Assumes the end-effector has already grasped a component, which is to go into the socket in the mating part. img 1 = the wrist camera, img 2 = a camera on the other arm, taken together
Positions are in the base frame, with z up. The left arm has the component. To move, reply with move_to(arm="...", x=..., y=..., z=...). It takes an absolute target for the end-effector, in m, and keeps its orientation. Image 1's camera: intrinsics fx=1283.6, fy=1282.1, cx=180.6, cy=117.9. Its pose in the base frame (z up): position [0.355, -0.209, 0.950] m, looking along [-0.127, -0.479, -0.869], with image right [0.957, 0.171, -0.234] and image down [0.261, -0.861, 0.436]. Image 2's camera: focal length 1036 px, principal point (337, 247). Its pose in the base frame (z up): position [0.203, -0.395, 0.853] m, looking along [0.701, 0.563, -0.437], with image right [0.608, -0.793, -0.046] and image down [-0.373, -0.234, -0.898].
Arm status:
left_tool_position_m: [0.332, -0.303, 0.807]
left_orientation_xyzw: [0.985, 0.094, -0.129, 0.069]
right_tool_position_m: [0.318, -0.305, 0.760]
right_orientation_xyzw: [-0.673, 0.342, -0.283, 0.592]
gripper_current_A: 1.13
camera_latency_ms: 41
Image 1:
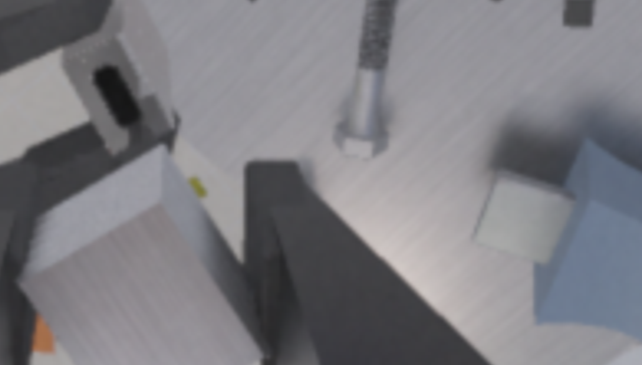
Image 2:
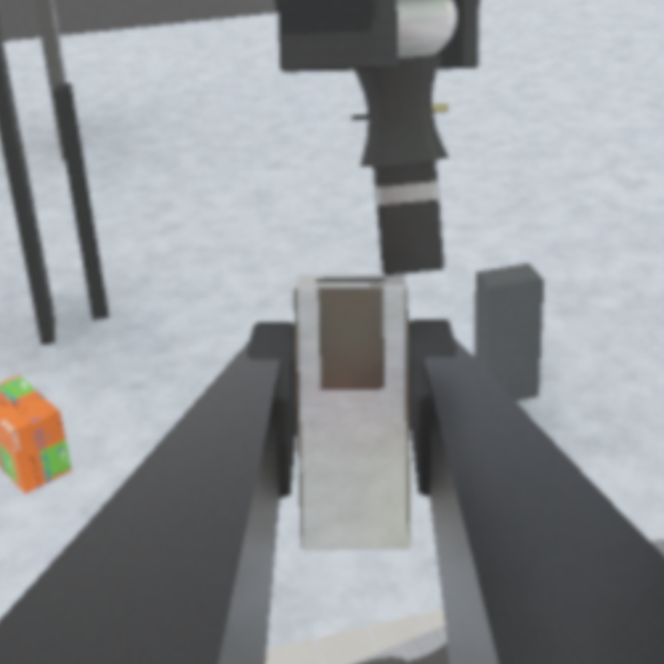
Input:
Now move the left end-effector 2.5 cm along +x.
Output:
move_to(arm="left", x=0.357, y=-0.303, z=0.807)
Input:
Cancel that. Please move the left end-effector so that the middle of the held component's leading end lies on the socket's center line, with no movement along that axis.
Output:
move_to(arm="left", x=0.325, y=-0.295, z=0.807)
